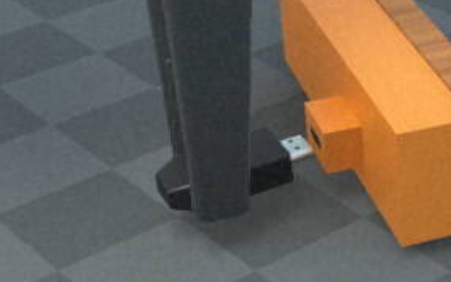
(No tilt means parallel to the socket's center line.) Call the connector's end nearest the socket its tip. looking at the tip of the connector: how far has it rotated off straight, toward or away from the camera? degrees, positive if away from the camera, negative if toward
+7°
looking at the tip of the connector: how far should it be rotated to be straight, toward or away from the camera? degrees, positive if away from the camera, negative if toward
-7°
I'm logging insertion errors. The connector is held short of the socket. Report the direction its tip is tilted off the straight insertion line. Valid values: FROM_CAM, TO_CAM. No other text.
FROM_CAM
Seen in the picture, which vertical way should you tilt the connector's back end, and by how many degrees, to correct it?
Up, 6°
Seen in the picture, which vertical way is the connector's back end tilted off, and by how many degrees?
Down, 6°
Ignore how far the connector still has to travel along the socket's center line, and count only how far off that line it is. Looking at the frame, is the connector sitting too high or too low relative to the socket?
Too low
